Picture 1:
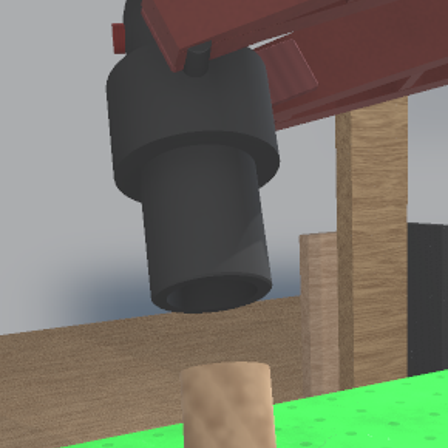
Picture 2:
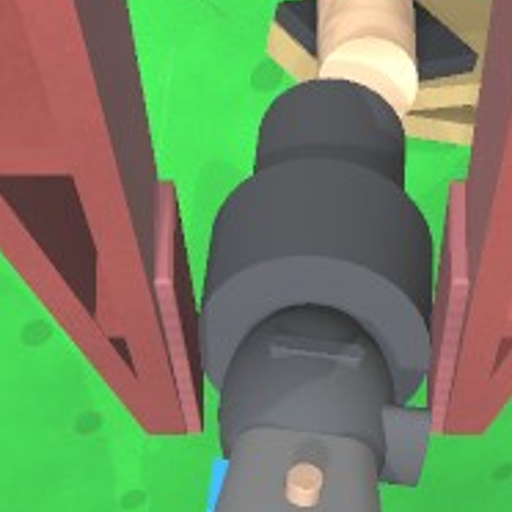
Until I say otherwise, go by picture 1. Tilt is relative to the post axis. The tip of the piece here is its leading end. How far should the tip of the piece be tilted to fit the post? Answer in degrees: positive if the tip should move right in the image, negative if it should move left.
-3°

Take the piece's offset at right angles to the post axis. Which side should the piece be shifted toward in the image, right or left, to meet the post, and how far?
Right, 0.9 mm

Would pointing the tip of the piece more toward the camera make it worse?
Yes

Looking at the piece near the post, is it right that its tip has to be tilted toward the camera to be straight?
No

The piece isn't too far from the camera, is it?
Yes, it is.

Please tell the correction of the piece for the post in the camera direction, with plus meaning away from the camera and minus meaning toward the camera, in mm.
-3.8 mm

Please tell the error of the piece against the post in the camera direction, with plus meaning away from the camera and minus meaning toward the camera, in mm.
+3.8 mm
